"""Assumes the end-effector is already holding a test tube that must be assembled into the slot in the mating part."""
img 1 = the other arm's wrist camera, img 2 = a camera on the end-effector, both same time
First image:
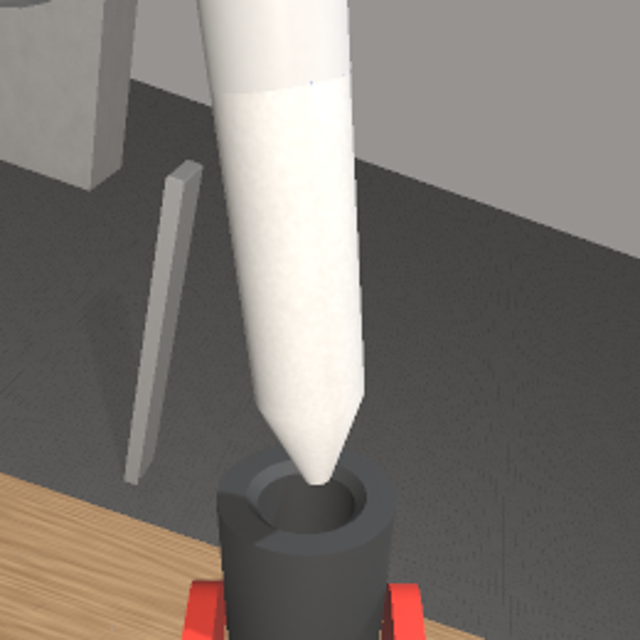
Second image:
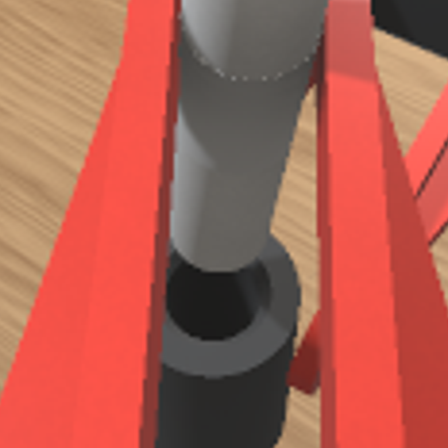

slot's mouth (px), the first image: x=306, y=494
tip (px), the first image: x=317, y=478
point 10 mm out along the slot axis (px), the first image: x=307, y=439
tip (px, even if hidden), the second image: x=214, y=254
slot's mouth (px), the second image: x=212, y=291
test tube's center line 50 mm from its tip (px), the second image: x=236, y=113
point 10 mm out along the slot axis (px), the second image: x=212, y=262
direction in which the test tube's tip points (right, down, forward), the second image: [-0.06, 0.53, 0.85]
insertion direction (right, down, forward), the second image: [0.00, 0.63, 0.78]
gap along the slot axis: 5.5 mm
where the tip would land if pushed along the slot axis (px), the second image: x=214, y=270
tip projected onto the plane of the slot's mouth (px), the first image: x=316, y=507

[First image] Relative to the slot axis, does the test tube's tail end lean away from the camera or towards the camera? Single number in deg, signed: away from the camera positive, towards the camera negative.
5

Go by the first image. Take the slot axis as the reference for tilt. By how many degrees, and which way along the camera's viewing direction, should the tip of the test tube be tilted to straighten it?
5° away from the camera

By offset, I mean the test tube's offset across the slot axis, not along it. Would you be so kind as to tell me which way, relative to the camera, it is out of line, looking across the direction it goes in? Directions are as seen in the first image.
Toward the camera

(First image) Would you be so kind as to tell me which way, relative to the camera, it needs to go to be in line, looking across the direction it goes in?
Away from the camera

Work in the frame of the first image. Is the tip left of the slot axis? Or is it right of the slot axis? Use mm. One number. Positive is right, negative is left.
1.6

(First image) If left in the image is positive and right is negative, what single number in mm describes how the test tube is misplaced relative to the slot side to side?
-1.6 mm

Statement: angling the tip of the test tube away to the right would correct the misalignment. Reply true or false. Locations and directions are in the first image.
false

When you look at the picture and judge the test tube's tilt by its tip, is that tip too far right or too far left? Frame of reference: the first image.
The tip is too far right.
